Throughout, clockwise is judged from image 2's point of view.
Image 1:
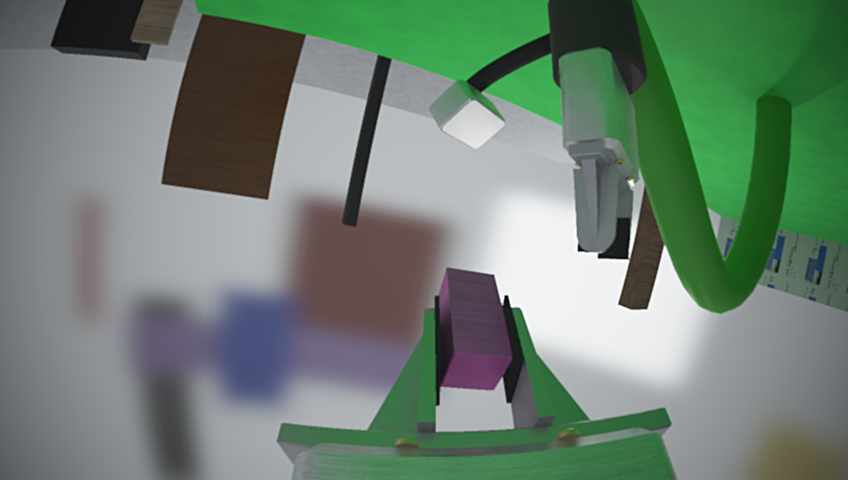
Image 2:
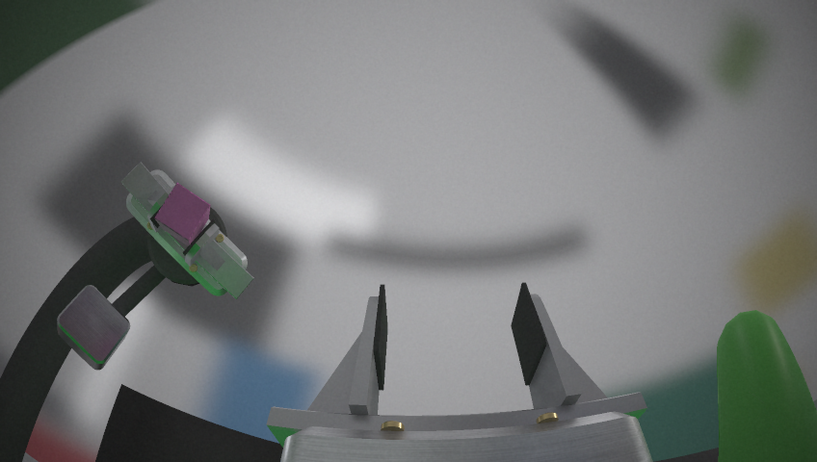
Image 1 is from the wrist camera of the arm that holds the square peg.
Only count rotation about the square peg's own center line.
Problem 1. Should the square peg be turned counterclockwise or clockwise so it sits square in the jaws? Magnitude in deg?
clockwise, 12°
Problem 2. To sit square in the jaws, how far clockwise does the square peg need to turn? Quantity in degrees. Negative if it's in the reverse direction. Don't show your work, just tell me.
12
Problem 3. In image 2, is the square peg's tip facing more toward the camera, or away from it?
toward
